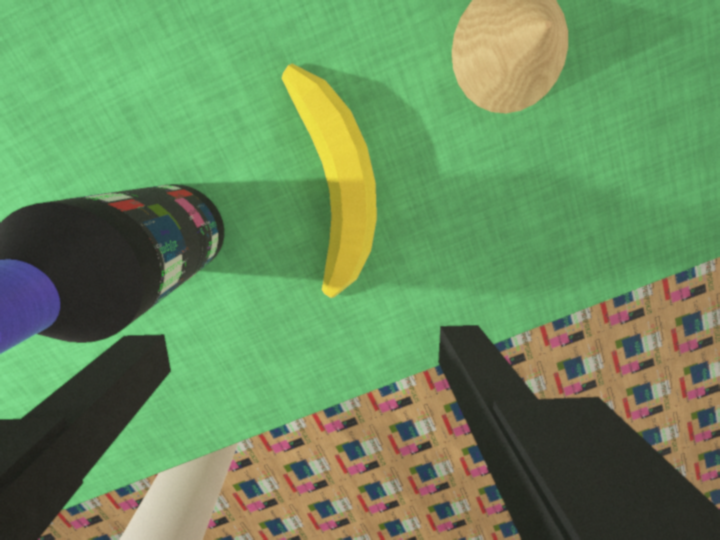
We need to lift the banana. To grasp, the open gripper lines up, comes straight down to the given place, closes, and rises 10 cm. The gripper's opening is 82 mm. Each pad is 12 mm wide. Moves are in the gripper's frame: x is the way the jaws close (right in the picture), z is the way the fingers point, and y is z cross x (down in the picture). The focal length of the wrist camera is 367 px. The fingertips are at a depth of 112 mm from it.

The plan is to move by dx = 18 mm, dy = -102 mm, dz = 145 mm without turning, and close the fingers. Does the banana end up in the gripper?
No.
